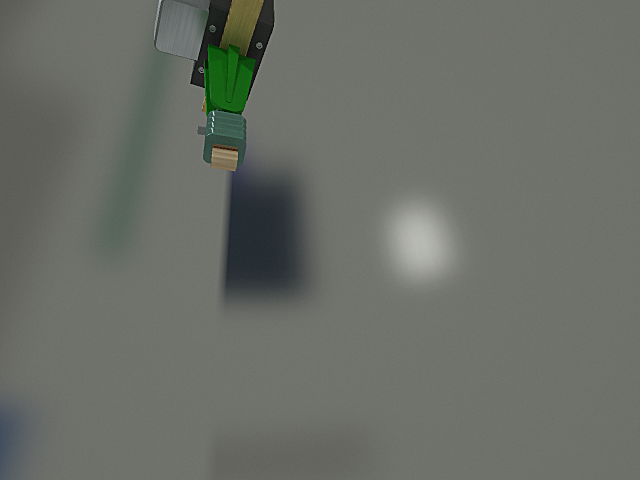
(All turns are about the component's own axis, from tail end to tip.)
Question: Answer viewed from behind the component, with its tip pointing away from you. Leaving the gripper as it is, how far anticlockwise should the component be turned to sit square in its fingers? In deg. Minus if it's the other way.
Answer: 7.3
